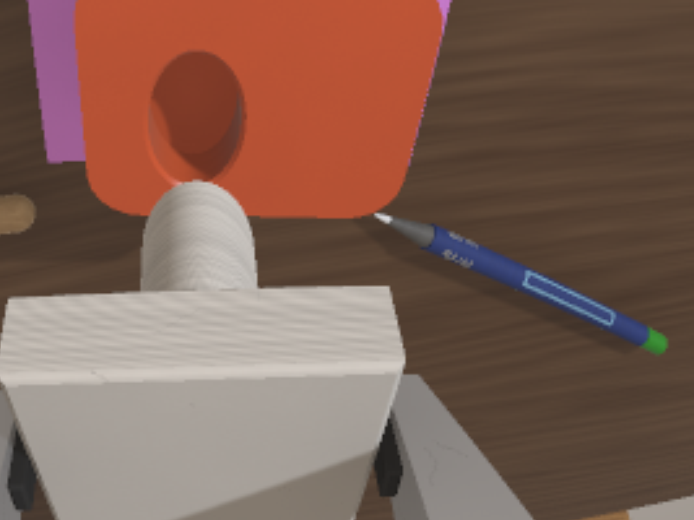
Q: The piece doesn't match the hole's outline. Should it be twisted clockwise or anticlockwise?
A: clockwise
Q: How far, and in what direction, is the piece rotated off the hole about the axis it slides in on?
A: 3 degrees counterclockwise
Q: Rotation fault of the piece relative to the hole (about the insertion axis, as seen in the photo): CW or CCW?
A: CCW
